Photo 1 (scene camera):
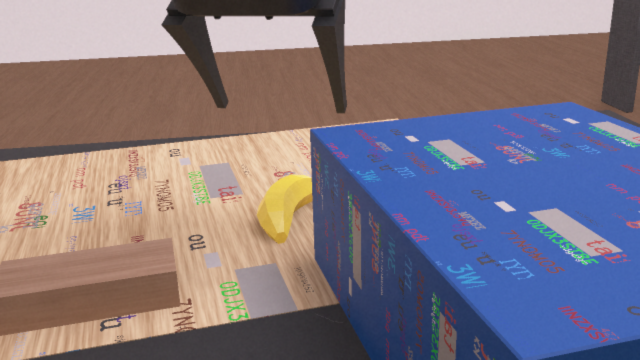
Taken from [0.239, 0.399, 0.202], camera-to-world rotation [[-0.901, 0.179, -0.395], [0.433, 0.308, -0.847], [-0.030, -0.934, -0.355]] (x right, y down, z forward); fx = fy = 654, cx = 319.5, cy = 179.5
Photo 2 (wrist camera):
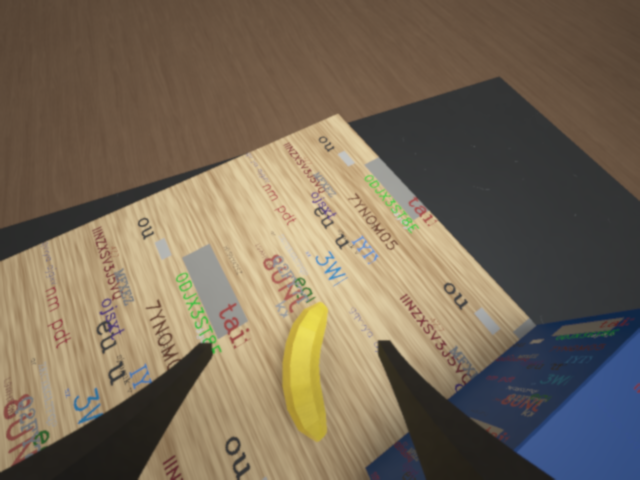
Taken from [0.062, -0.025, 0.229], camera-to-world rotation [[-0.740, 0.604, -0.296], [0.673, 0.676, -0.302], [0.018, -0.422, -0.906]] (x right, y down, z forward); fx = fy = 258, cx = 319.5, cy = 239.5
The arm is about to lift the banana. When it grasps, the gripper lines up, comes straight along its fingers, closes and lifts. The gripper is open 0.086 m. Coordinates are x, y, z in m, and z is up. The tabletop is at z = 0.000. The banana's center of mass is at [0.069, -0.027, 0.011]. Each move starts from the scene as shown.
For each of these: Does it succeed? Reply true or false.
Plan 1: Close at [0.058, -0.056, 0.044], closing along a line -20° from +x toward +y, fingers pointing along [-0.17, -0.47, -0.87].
false
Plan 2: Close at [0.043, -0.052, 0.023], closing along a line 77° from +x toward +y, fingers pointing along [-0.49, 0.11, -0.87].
false
